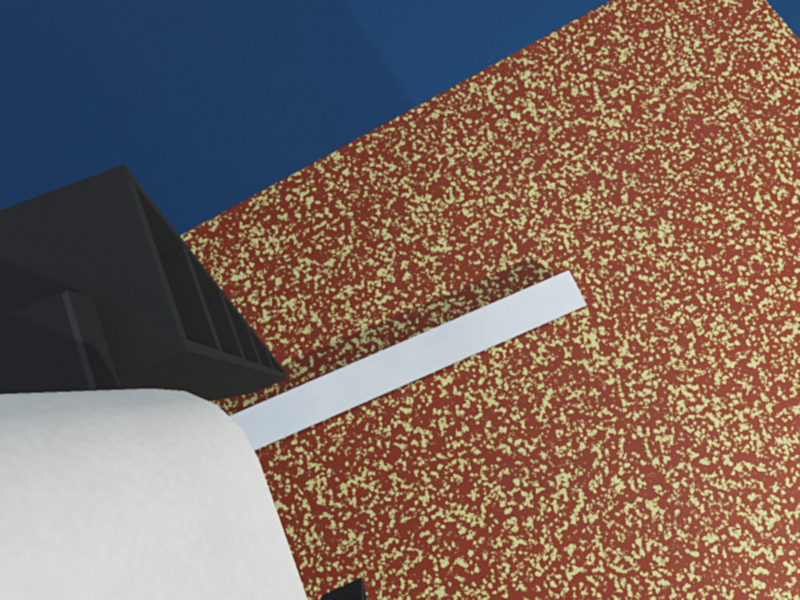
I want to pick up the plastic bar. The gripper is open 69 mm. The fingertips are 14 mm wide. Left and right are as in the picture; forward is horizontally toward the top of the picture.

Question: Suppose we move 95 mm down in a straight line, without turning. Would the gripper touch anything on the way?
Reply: No.
